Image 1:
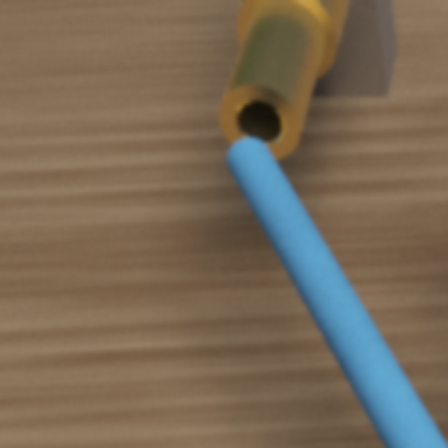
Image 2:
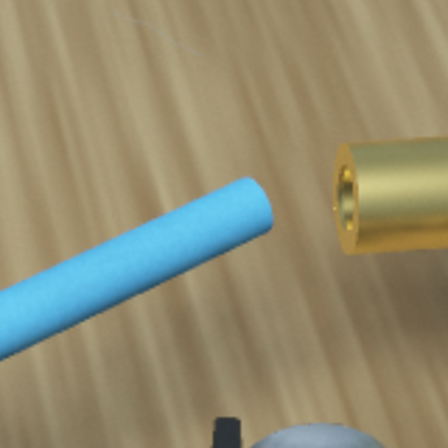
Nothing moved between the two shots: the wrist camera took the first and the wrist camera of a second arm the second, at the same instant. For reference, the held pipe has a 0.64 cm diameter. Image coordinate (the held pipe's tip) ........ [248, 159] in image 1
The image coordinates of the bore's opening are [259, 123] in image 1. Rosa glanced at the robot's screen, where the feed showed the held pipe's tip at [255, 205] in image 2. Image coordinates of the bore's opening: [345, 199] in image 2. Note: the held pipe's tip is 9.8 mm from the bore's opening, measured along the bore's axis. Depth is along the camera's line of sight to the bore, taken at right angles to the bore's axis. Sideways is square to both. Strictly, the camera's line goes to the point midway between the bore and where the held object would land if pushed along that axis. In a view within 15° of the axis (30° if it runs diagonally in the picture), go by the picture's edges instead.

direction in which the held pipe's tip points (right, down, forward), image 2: [0.85, -0.43, 0.30]
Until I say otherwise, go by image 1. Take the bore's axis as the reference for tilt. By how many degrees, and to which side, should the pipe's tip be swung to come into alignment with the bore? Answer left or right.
24 degrees, right
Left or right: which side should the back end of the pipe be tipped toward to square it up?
Left
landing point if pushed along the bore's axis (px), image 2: [345, 199]
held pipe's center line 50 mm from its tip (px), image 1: [366, 361]
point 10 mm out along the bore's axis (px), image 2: [253, 205]
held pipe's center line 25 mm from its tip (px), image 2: [54, 300]
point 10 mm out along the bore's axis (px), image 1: [248, 160]
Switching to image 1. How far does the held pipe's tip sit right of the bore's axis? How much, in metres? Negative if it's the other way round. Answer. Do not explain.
0.0000
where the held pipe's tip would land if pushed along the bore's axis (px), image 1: [259, 123]
